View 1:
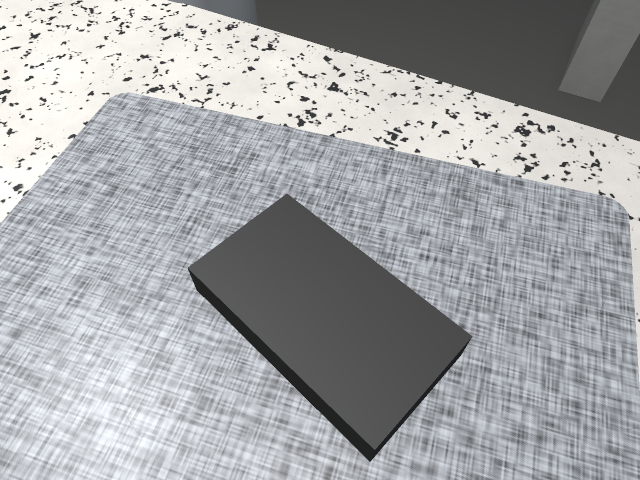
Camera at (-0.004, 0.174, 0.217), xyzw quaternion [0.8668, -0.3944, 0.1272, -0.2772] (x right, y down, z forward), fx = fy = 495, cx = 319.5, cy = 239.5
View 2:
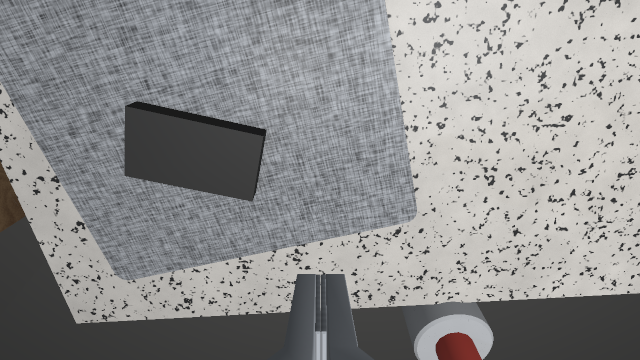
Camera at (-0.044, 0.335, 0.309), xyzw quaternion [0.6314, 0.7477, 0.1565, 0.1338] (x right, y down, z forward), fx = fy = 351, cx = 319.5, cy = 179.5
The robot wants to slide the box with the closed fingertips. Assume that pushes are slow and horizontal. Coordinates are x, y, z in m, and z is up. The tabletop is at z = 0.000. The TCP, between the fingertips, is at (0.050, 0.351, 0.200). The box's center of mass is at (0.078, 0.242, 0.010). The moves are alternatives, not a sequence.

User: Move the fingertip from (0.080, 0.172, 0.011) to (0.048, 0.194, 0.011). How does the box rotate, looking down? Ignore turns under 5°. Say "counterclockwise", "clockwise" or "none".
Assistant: clockwise

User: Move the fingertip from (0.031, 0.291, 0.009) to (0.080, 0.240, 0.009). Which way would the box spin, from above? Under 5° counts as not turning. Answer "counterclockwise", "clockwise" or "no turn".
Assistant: clockwise

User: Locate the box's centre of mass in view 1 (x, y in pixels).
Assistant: (323, 311)
